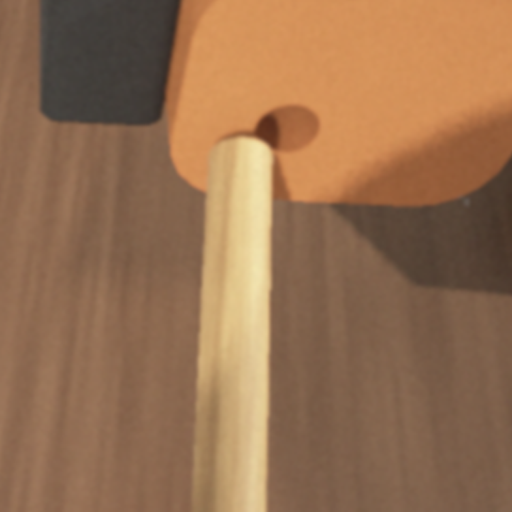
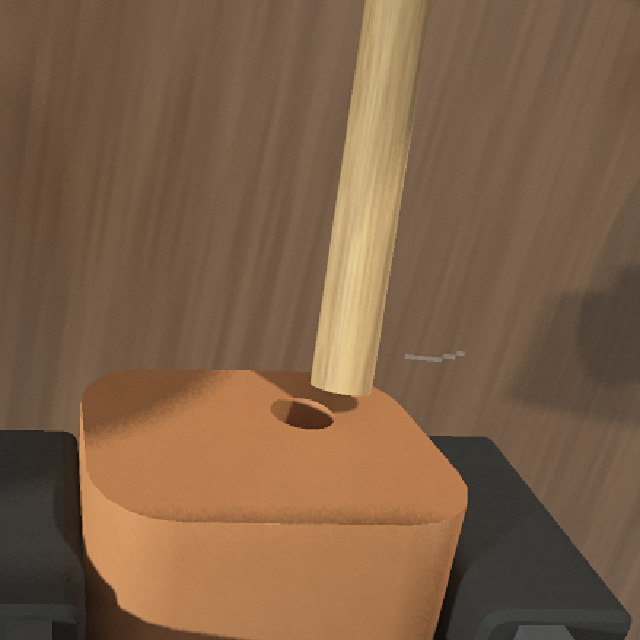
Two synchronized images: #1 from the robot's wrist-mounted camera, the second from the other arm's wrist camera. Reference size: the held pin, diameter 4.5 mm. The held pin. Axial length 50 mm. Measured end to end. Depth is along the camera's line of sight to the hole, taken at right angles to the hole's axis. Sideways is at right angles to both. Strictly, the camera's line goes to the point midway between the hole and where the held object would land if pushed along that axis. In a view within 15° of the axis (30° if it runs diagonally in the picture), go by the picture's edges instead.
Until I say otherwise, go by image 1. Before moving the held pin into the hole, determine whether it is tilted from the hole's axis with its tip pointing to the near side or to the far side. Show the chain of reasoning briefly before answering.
If it were straight, the held pin would be seen about 43° from end-on
It's seen about 54° from end-on
Its back end leans 54 - 43 = 11° to the far side, so its tip points to the near side
Final answer: Near side

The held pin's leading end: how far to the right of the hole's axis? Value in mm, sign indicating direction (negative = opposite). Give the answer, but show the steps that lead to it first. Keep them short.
Tip at (239,156), hole at (286,130)
Gap along the axis ≈ 1.4 mm
Pushed straight in, it lands at (237,143)
Its miss has a component of 50.5 px left
Scale that way ≈ 14.11 px/mm
Offset = 50.5 / 14.11 = 3.6 mm
Final answer: -3.6

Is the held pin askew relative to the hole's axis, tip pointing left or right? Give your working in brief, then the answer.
Tip at (239,156)
20 mm back along its center line: (231,406)
If it were straight, that would be at (274,372)
The difference has a component of 50.3 px left
At about 16.09 px/mm, that's 50.3 / 16.09 = 3.1 mm
Its back end leans asin(3.1 / 20) = 9° that way, so its tip points right
Final answer: Right

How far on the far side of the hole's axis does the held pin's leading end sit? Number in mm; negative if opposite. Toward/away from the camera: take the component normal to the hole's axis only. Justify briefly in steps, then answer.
Image 1: tip at (239,156), hole at (286,130)
Image 2: tip at (340,387), hole at (302,412)
Let g be the gap along the axis, d the offset away from image 1's camera, and s the offset to the right in image 1
s ≈ -3.6 mm
In image 1 it looks 1.1 mm out along the axis: 0.67 g + 0.74 d + 0.02 s = 1.1
In image 2 it looks 2.5 mm across the axis (right is positive): -0.66 d - 0.75 s = 2.5
Solving: g = 1.4 mm, d = 0.3 mm
Final answer: 0.3
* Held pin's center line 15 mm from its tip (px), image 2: (369,194)
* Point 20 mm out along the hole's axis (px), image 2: (341,152)
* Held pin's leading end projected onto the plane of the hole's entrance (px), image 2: (337,403)

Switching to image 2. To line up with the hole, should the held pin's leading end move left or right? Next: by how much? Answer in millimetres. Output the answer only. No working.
Left, 2.4 mm

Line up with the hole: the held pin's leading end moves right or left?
Left
